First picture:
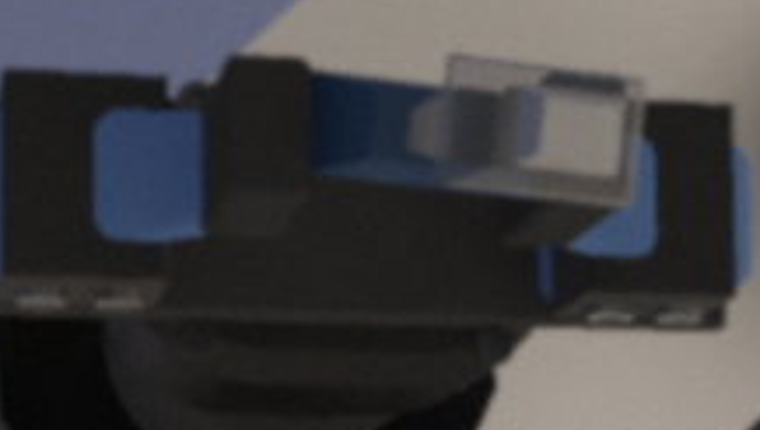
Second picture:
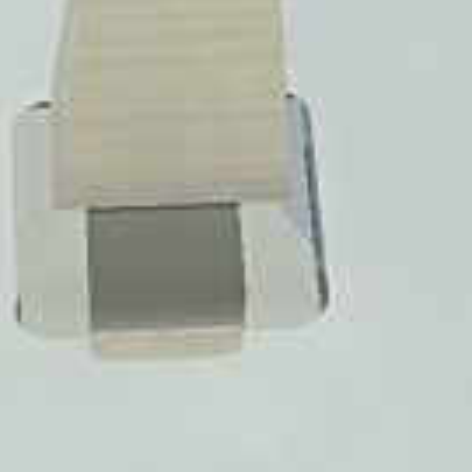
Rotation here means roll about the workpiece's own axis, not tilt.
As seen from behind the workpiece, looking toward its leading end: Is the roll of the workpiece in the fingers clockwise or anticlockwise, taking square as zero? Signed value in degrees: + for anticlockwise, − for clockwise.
4.4
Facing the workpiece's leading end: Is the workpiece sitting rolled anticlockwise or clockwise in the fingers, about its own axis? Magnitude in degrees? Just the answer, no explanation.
clockwise, 4.4 degrees
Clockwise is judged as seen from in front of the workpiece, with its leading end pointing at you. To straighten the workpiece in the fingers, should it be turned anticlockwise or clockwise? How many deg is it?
anticlockwise, 4.4 degrees
